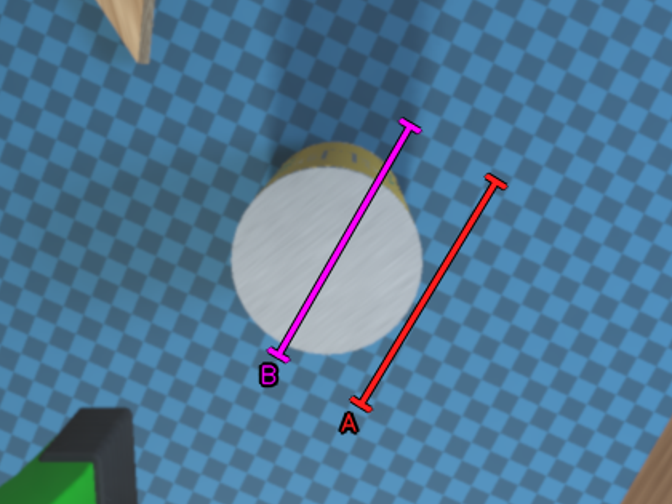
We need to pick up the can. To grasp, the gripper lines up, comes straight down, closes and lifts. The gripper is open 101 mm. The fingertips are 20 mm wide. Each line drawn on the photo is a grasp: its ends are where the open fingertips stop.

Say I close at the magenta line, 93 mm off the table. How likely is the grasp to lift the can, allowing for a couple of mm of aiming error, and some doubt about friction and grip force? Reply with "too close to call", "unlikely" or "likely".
likely
